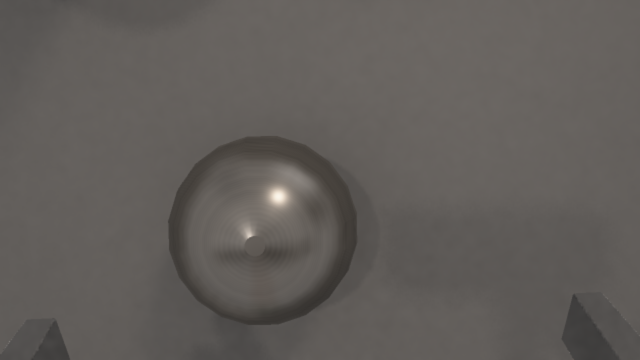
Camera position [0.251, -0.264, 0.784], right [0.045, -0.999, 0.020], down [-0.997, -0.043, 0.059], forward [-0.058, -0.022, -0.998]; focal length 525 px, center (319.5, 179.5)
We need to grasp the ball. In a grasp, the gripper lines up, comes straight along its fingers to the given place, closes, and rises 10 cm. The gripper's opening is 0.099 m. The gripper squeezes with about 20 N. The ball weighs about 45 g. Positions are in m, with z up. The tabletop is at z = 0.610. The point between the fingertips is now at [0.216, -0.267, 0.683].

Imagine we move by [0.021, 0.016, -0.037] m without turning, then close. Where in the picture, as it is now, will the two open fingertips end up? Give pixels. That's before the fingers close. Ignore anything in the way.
[69, 209] and [444, 193]

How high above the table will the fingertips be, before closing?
0.036 m

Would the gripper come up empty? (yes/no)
no
